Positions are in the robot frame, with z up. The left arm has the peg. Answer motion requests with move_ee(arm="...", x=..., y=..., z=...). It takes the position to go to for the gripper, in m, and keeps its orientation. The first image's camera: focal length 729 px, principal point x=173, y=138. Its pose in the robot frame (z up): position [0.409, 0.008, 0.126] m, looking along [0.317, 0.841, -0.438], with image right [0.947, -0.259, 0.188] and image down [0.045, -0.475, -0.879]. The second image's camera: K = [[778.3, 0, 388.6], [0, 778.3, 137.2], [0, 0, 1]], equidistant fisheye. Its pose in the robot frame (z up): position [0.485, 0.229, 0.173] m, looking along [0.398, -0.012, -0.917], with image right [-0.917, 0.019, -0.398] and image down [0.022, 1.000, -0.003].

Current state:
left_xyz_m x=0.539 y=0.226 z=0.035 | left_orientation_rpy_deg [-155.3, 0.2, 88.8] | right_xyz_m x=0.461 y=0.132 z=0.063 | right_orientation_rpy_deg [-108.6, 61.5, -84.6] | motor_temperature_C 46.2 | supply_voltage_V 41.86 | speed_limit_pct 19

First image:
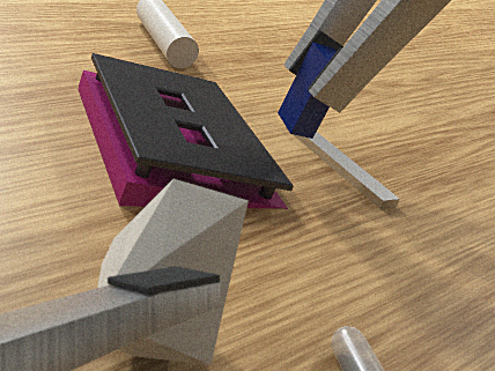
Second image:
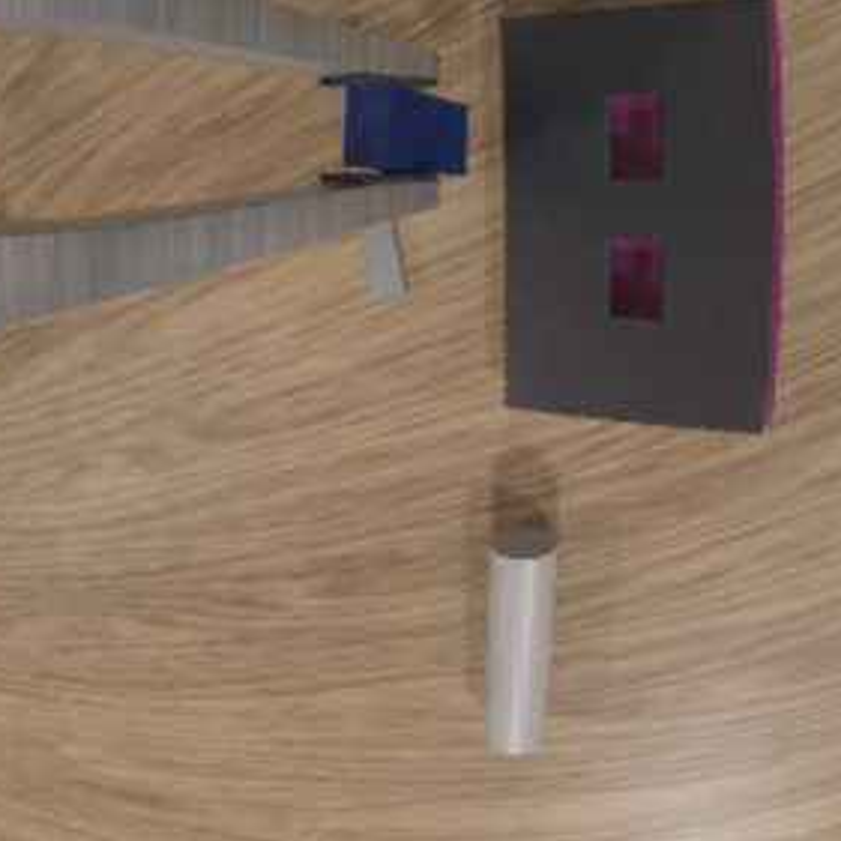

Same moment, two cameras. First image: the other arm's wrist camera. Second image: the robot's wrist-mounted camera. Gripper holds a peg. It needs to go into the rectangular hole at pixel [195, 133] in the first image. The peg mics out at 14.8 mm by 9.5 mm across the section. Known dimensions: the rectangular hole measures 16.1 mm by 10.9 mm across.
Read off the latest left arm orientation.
[-155.3, 0.2, 88.8]

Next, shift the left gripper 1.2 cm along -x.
move_ee(arm="left", x=0.527, y=0.226, z=0.035)
